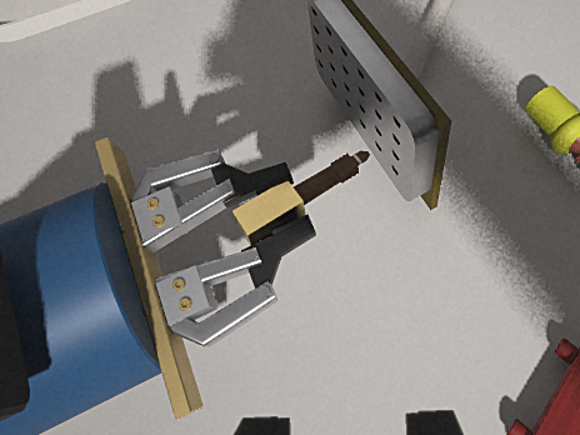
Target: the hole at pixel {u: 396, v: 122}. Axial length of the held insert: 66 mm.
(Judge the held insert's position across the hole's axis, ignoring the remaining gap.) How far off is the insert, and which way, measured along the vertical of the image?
7 mm toward the bottom
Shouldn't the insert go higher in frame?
Yes
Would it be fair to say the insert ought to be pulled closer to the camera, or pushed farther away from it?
pushed
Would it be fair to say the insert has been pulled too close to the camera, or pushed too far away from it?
pulled
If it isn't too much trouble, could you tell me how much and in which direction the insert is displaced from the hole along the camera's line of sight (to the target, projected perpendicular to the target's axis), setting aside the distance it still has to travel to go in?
5 mm toward the camera
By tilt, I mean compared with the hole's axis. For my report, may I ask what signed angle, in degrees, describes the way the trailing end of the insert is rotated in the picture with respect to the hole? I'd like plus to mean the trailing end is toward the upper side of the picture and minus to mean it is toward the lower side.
-4°
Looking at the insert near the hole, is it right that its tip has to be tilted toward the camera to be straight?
Yes
